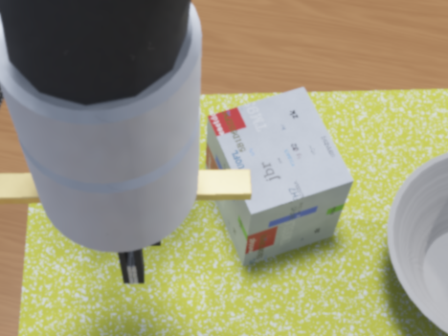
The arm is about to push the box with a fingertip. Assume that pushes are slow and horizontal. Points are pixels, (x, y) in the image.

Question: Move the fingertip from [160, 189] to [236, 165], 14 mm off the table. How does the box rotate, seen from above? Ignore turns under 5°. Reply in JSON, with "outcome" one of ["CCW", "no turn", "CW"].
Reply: {"outcome": "CW"}
